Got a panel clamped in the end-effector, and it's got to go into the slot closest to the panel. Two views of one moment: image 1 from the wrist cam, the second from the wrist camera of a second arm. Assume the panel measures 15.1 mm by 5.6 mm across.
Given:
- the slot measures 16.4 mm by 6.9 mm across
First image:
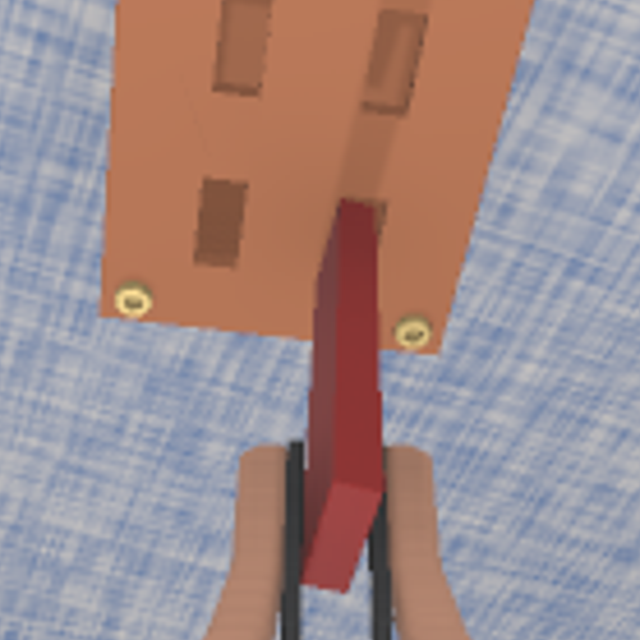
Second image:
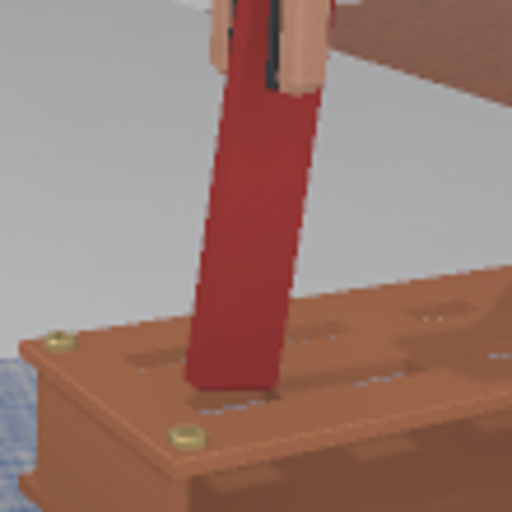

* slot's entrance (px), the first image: (357, 241)
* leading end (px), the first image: (345, 244)
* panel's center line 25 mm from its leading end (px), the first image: (343, 330)
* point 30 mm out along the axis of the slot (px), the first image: (362, 368)
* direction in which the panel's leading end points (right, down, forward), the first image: [0.02, -0.49, 0.87]
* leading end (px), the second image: (229, 385)
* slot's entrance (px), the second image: (233, 399)
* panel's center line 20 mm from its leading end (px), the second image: (246, 271)
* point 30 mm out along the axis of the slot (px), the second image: (244, 229)
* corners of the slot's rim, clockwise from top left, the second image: (181, 399), (263, 384), (285, 398), (202, 414)
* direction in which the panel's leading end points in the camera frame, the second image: [-0.13, 0.96, 0.25]
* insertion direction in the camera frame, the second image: [-0.05, 0.94, 0.35]
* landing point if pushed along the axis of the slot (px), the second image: (229, 394)
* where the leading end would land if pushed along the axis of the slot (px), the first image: (345, 237)
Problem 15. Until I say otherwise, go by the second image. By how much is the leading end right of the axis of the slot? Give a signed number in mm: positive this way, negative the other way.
-1
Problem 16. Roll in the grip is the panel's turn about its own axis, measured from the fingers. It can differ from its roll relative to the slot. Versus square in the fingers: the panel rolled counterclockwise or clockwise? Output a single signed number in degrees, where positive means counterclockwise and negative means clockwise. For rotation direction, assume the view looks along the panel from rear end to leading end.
-14
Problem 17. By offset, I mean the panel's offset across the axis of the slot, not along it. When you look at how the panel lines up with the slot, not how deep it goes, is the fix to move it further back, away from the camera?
No
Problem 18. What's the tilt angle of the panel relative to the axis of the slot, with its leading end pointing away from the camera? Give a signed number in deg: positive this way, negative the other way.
-6
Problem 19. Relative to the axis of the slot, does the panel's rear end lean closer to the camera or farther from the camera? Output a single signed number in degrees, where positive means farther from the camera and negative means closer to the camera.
+6
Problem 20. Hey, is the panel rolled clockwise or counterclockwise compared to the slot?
clockwise
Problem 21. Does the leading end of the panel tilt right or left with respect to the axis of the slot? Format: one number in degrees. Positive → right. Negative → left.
-5
